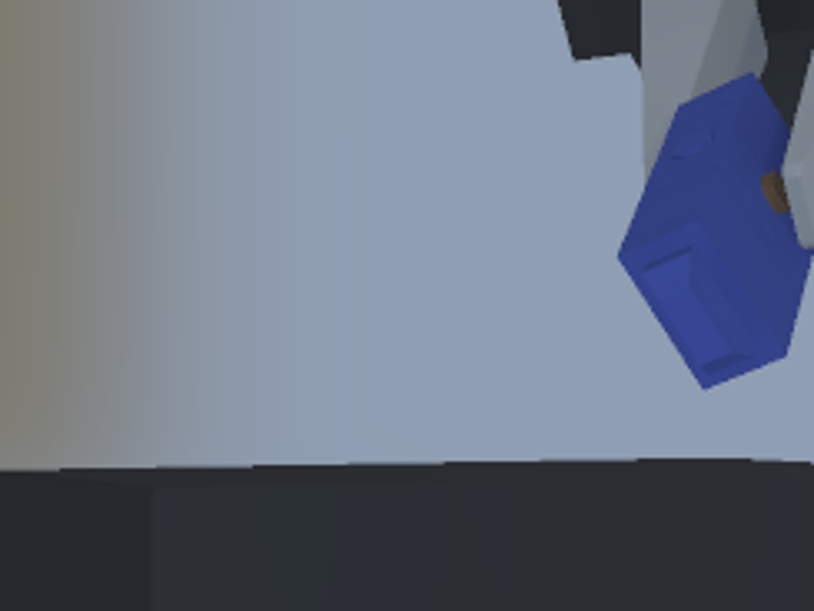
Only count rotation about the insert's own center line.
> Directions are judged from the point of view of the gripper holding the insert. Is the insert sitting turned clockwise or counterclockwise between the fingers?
Clockwise
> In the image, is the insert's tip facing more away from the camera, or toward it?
Toward
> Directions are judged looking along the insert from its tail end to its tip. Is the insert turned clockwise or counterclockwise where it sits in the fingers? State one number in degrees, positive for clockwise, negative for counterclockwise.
18
